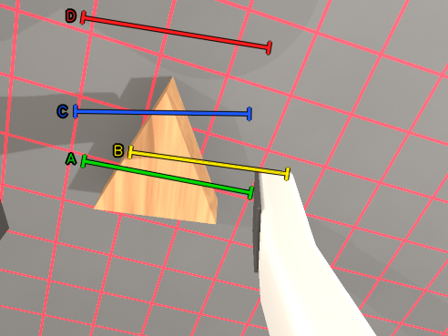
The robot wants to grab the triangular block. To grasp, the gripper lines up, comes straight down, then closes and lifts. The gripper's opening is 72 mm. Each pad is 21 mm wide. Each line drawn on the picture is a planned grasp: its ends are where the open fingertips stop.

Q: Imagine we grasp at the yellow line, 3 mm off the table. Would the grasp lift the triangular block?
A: No.
